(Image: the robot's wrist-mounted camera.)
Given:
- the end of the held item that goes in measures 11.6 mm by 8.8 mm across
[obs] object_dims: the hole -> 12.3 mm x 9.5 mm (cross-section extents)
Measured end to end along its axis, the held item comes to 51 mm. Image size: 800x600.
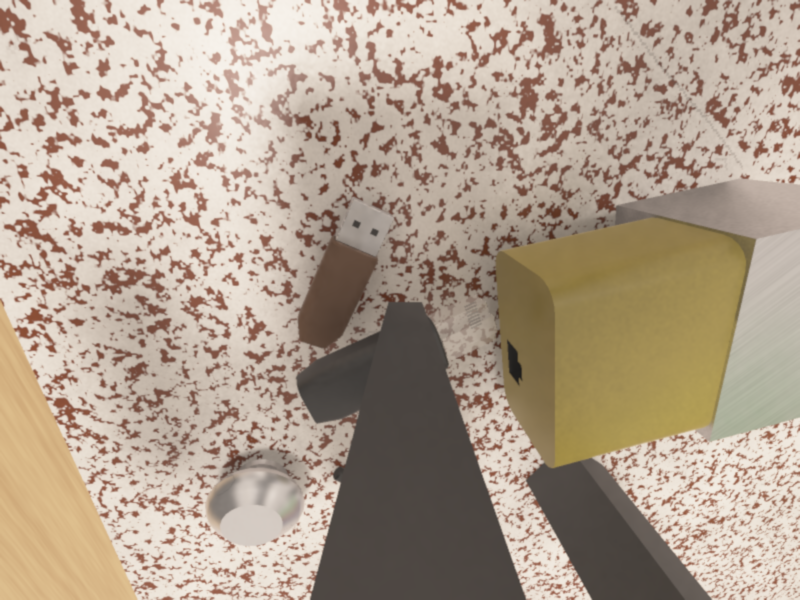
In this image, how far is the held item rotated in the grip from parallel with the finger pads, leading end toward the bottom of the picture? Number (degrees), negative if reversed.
-19
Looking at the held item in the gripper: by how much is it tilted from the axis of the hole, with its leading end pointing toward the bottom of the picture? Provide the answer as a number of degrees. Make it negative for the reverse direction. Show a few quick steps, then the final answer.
Leading end at (485, 316)
50 mm back along its center line: (312, 396)
If it were straight, that would be at (302, 358)
The difference has a component of 39.4 px toward the bottom of the picture
At about 3.94 px/mm, that's 39.4 / 3.94 = 10.0 mm
Its back end leans asin(10.0 / 50) = 12° that way, so its leading end points toward the top of the picture
Answer: -12
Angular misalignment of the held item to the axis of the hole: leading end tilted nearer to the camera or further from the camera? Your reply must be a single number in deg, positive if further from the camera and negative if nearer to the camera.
1
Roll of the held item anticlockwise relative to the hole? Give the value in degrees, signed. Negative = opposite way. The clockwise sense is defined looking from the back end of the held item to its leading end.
3
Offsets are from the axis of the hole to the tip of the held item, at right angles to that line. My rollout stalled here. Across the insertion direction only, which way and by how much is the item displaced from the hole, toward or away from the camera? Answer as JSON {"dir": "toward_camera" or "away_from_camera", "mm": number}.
{"dir": "toward_camera", "mm": 11.5}
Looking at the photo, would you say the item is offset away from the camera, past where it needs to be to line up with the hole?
No
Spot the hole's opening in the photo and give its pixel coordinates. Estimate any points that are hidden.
(513, 362)
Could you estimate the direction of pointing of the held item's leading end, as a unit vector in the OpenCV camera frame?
[0.91, -0.40, 0.13]
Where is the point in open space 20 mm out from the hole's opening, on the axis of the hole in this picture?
(447, 378)
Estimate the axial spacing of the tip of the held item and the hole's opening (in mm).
7.6 mm
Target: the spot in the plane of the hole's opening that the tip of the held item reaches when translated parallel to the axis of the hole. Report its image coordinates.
(512, 310)
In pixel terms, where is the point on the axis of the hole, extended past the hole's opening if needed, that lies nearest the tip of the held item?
(488, 368)
